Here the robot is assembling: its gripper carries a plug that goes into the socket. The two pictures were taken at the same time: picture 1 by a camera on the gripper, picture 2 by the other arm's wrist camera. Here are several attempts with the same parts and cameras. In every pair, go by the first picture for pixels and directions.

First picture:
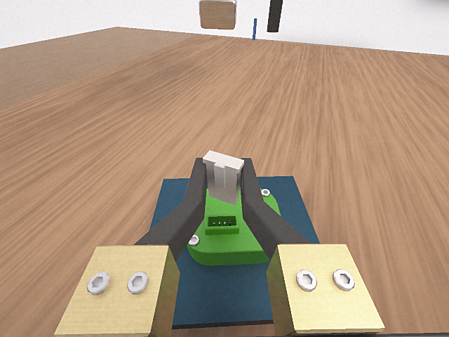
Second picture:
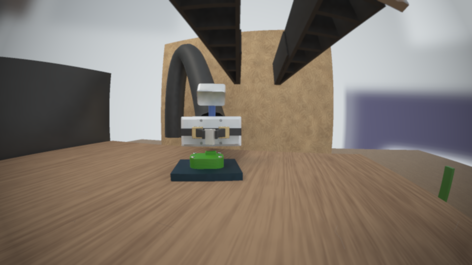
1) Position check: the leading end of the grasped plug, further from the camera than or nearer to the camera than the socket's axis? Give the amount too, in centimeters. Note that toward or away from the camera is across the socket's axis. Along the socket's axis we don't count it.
0.6 cm further
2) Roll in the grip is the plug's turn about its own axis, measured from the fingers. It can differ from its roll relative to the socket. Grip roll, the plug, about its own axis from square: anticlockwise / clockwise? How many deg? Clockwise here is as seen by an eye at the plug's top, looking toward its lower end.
25° clockwise
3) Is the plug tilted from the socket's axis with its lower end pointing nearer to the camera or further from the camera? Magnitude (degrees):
0°
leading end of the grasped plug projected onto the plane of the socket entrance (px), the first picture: (224, 210)
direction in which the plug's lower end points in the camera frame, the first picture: [-0.01, 0.73, 0.68]

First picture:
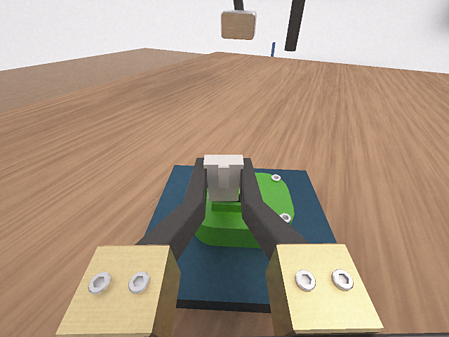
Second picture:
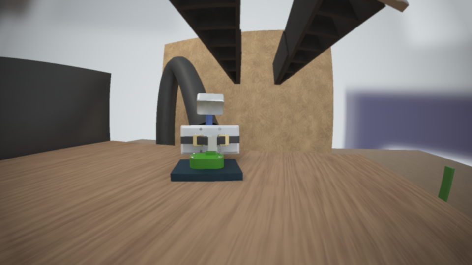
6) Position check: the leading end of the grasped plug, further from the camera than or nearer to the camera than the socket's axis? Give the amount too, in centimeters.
0.0 cm
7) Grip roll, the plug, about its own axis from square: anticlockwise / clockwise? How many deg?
0°
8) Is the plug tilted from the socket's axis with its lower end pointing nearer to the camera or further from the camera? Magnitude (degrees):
5° further
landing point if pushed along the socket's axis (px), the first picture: (223, 197)
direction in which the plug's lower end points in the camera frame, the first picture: [-0.02, 0.73, 0.68]

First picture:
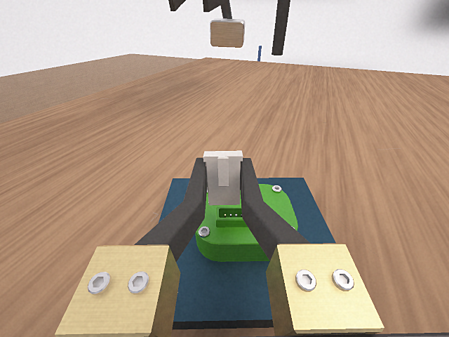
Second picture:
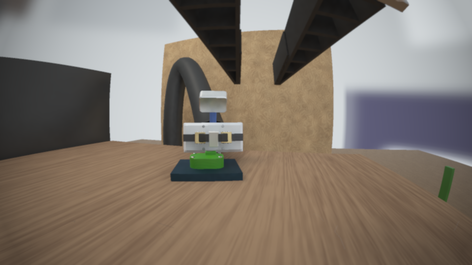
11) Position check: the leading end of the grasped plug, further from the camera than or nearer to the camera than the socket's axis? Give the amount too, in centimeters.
0.0 cm
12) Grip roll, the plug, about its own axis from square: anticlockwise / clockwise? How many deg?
0°
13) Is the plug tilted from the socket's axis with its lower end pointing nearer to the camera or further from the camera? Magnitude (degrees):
12° nearer
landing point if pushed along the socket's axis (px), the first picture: (224, 213)
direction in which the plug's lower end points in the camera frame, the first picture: [0.01, 0.90, 0.43]

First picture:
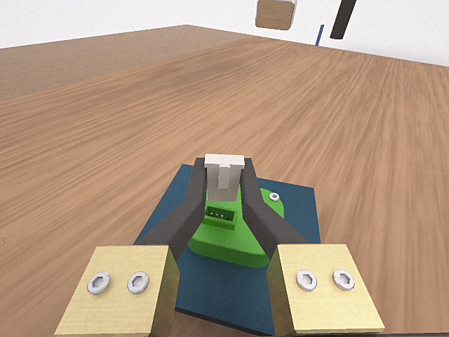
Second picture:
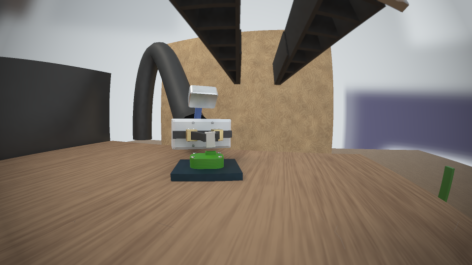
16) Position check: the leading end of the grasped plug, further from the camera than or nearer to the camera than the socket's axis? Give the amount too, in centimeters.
0.4 cm further
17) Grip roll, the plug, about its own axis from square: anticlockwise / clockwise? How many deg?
0°
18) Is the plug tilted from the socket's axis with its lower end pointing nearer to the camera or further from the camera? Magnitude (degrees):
1° nearer
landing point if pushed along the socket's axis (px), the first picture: (221, 206)
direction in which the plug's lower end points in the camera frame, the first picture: [-0.07, 0.74, 0.67]

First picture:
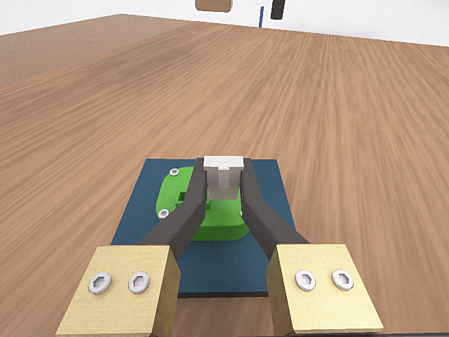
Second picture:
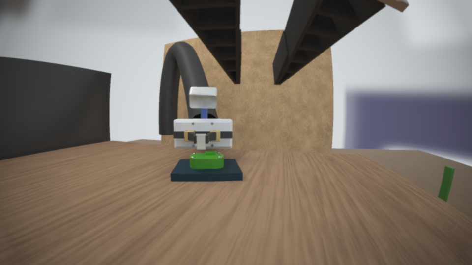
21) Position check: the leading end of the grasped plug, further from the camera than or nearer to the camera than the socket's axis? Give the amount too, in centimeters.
0.3 cm nearer
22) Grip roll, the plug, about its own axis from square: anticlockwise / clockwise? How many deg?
0°
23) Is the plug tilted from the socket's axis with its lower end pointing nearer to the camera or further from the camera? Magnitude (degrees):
2° further
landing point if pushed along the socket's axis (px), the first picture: (223, 199)
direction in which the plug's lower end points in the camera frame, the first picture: [-0.02, 0.68, 0.73]

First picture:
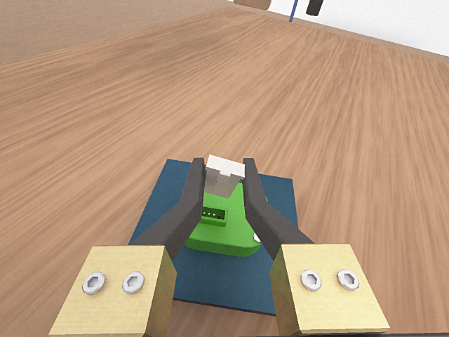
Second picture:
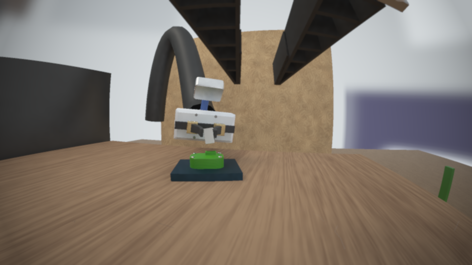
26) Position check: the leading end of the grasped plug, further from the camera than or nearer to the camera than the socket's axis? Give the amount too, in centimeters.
0.5 cm further
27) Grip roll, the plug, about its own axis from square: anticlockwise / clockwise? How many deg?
11° clockwise
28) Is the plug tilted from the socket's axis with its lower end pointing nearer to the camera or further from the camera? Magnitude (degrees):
8° further
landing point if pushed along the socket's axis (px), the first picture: (214, 204)
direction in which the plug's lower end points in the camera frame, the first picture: [-0.23, 0.52, 0.82]
